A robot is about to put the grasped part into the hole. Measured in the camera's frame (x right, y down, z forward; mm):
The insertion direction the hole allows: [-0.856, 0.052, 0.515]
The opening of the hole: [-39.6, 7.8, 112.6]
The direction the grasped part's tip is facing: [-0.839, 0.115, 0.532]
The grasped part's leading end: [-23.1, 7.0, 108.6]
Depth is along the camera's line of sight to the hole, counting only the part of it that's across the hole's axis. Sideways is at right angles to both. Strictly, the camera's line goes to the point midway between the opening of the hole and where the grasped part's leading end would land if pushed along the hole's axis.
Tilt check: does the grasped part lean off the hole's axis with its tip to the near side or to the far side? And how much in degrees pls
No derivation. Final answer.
1.5 deg to the far side

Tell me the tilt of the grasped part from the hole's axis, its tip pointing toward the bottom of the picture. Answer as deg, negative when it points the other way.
3.6

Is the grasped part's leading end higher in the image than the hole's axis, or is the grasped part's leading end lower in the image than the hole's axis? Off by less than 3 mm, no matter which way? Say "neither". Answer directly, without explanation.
neither

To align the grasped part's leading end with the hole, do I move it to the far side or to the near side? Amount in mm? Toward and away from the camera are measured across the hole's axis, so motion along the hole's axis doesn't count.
5.1 mm to the near side
